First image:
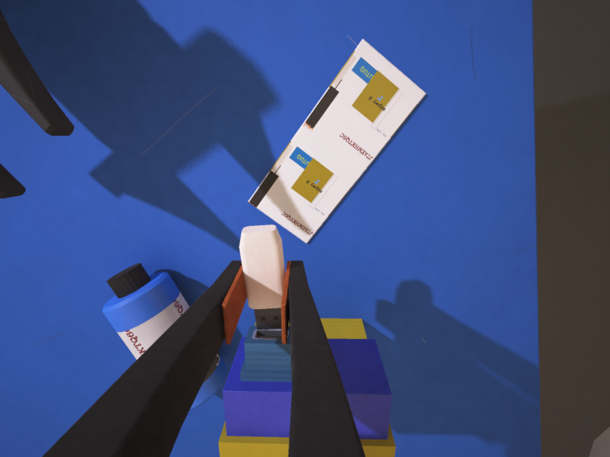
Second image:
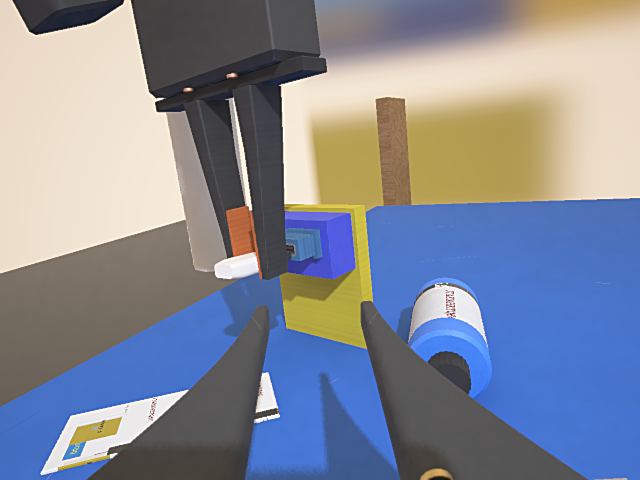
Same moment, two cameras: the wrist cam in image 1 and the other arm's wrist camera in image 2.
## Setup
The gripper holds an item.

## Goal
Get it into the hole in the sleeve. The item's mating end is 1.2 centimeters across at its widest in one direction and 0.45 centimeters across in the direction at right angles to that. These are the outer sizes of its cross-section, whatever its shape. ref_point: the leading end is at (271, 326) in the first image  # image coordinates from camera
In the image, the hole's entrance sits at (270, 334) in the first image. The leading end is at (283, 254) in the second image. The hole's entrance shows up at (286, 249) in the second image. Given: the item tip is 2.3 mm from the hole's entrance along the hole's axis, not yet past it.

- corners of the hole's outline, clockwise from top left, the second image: (277, 244), (293, 245), (294, 254), (278, 252)
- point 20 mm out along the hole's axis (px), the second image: (260, 258)
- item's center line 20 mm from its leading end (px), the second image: (259, 261)
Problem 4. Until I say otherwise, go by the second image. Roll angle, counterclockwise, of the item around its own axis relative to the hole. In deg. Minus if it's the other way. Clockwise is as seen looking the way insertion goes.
1
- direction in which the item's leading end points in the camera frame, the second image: [0.59, -0.16, 0.79]
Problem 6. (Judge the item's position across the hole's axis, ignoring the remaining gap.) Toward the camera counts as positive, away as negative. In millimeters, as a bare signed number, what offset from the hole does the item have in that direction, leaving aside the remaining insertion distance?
-1
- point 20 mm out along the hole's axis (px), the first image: (268, 291)
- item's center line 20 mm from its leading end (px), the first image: (266, 286)
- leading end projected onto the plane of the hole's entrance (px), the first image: (271, 330)
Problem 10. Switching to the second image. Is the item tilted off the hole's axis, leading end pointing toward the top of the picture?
no
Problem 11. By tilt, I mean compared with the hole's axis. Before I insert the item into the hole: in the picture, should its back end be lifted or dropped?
Dropped
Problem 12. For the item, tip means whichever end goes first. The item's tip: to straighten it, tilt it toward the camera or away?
Toward, by 5°.
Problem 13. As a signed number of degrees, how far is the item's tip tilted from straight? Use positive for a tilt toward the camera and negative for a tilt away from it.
-5°
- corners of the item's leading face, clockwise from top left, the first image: (258, 323), (285, 321), (285, 328), (257, 330)
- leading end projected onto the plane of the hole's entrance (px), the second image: (286, 253)
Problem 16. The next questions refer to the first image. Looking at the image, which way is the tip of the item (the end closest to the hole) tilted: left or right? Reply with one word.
right
